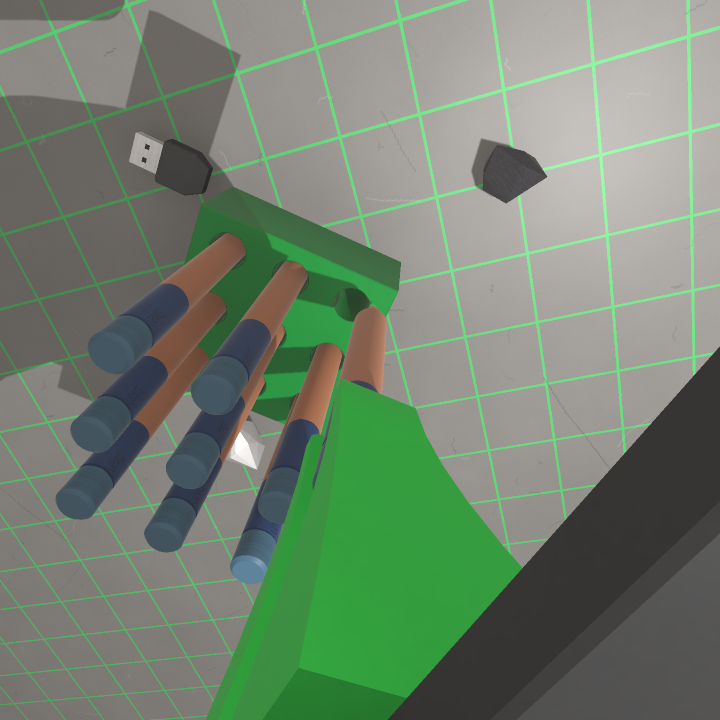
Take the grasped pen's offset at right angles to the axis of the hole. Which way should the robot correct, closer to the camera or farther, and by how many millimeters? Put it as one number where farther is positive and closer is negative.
+3.2 mm
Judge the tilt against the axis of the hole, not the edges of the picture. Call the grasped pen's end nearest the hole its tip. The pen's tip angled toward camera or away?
away
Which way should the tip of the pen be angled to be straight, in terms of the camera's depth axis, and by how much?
Toward the camera, 6°
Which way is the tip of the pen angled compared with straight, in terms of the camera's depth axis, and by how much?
Away from the camera, 6°
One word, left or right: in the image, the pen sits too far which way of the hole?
right
